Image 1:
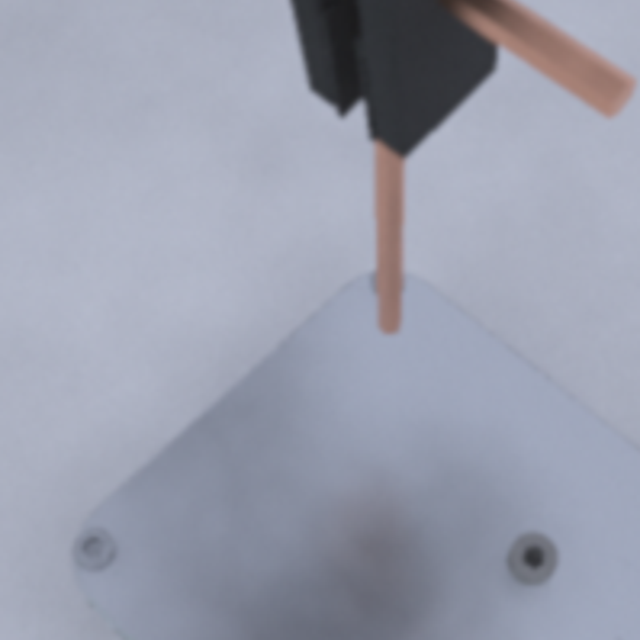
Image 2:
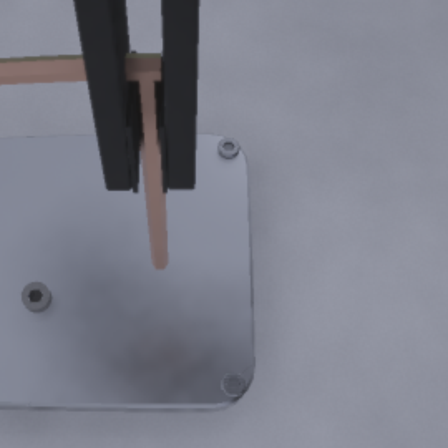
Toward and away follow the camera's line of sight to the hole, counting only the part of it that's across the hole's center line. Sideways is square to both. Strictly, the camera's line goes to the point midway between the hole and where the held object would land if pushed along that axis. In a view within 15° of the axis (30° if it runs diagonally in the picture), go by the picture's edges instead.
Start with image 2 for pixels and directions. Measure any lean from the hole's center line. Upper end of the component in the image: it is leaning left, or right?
right
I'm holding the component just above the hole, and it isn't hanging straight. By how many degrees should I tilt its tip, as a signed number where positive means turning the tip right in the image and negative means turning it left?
2°
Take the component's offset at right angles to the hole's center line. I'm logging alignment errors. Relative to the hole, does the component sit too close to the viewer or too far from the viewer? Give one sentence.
It sits too close to the viewer.
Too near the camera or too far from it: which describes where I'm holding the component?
Too near the camera.
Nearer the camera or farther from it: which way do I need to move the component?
Farther from it.
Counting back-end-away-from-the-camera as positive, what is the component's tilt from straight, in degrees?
3 degrees
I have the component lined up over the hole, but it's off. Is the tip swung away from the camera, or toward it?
Toward the camera.
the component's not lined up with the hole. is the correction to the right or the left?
to the left
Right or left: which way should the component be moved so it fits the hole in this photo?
left
